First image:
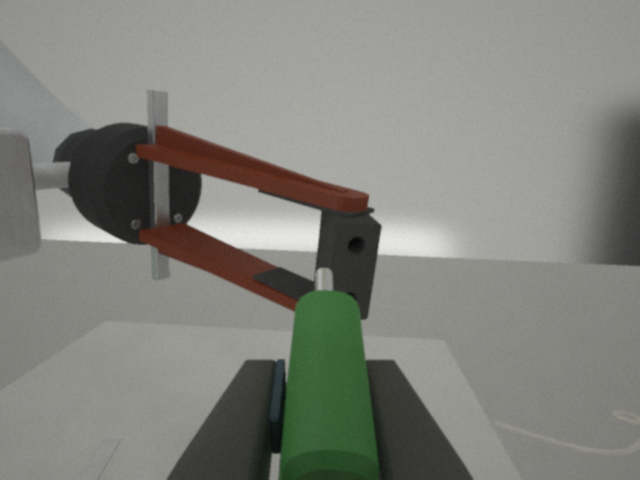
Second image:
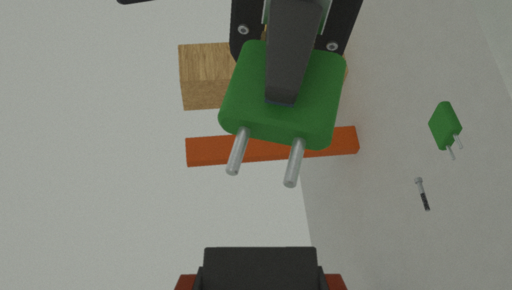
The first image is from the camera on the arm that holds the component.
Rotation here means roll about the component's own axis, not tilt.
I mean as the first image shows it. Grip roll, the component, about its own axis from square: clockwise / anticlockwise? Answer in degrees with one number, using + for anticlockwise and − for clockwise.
-7

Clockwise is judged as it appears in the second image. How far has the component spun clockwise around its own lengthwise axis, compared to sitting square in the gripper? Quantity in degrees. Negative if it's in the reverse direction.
-7

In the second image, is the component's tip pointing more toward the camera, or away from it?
toward
